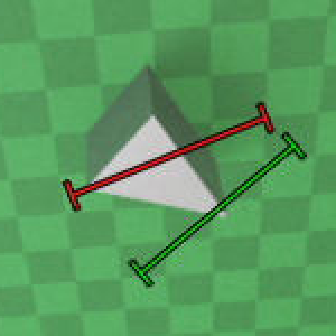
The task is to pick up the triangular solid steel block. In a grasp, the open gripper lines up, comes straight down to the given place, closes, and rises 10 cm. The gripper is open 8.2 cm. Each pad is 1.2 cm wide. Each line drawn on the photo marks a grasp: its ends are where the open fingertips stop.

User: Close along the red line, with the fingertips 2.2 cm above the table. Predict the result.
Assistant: It's held firmly, and lifts cleanly.
